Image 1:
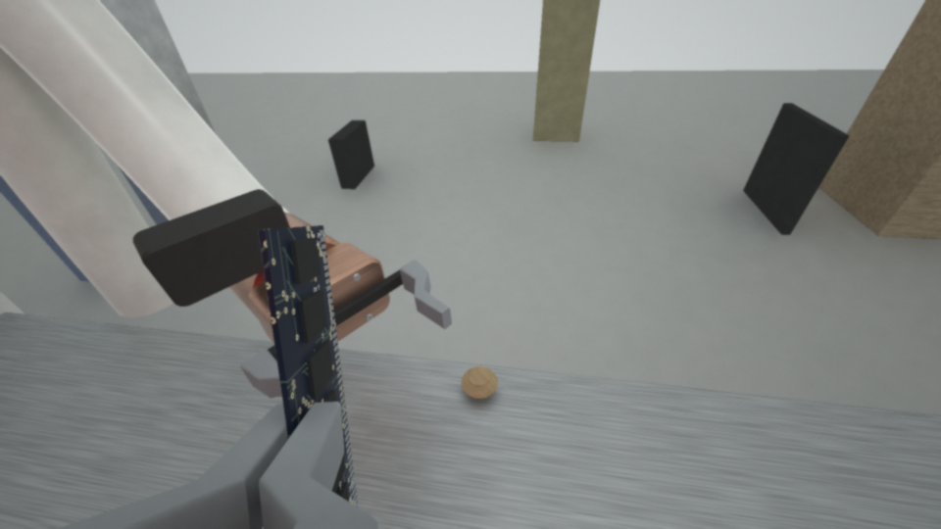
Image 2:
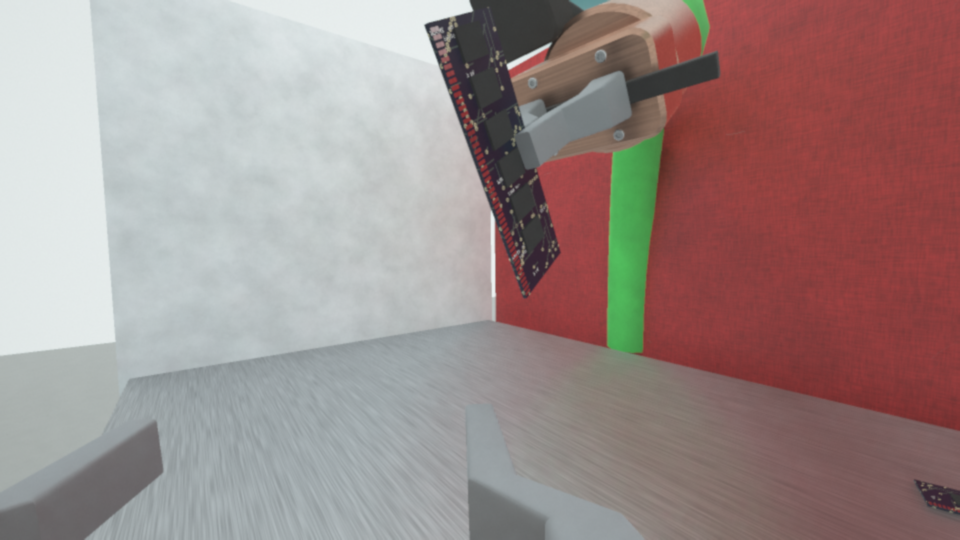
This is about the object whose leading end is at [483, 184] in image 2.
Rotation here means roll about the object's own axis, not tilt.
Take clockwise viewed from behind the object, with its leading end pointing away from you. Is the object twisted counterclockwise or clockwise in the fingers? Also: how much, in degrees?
2.9 degrees counterclockwise
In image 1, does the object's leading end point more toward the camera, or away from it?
Away
